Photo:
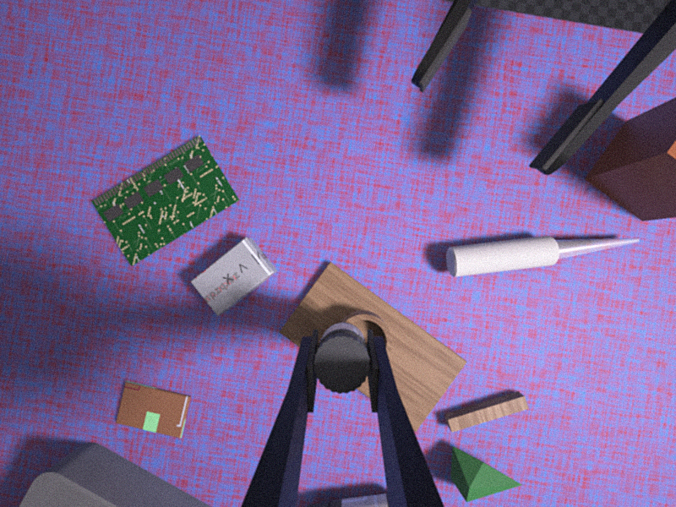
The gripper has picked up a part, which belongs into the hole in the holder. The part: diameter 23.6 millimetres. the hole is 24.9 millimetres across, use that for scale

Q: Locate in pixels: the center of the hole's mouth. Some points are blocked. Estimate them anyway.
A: (364, 342)
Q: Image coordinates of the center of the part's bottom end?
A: (343, 343)
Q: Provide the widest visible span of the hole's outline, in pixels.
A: 45 px
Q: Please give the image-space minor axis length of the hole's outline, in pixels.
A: 45 px
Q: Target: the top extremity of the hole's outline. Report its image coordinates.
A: (364, 319)
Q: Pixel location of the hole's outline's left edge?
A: (341, 342)
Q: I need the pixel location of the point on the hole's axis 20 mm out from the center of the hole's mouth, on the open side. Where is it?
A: (366, 352)
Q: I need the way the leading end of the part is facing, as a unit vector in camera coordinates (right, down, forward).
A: [0.01, 0.08, 1.00]
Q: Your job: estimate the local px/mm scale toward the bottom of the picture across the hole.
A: 1.8
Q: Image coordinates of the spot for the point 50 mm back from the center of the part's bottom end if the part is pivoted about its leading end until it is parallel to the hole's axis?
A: (343, 374)
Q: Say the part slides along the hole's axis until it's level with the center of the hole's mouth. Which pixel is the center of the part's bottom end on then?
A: (343, 343)
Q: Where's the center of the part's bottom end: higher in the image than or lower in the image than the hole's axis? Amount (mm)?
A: 0 mm
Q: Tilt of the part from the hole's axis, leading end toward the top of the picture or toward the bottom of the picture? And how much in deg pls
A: Down, 5°
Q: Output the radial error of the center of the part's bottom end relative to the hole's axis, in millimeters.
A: 11 mm
